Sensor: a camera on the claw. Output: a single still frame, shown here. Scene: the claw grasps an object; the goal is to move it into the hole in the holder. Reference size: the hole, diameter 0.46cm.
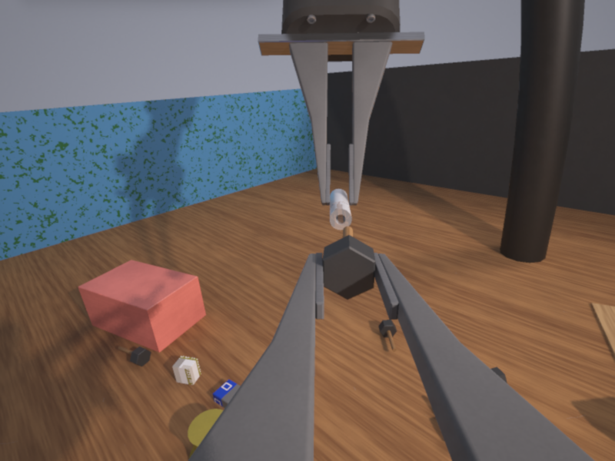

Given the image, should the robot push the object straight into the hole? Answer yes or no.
No. Tilt the object's back end 3° right, pivoting on its tip. Move the object 3 mm left and 1 mm to the far side. Then slide it straight in.
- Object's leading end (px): (347, 230)
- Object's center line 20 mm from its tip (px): (348, 249)
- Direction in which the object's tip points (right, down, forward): [0.09, -0.35, 0.93]
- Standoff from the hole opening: 21 mm
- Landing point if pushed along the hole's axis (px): (345, 216)
